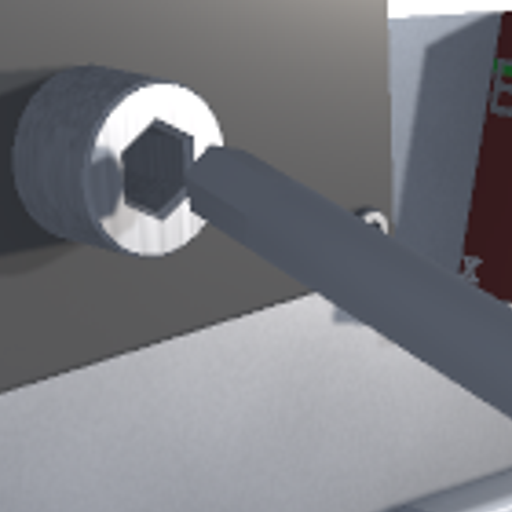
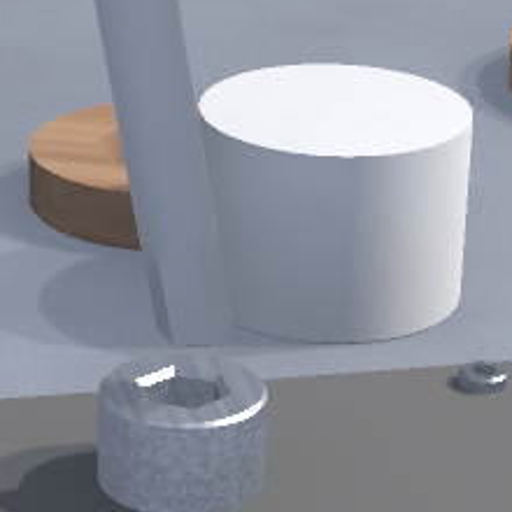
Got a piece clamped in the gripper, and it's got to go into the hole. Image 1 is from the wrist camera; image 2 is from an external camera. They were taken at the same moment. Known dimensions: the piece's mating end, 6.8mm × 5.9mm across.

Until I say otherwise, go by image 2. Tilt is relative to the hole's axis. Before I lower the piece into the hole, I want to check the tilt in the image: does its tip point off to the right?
Yes
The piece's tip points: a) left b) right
b
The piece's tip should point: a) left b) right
a
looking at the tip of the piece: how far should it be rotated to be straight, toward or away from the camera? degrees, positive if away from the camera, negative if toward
-11°
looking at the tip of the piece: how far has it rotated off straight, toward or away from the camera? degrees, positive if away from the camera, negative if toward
+11°
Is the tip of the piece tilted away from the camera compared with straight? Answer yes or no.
yes
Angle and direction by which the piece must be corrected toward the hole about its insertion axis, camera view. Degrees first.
14° clockwise
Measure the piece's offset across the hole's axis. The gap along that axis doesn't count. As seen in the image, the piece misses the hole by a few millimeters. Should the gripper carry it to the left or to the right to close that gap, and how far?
To the left, 1.0 mm
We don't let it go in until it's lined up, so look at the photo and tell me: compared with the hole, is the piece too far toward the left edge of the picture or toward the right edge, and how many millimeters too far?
Toward the right edge, 1.0 mm
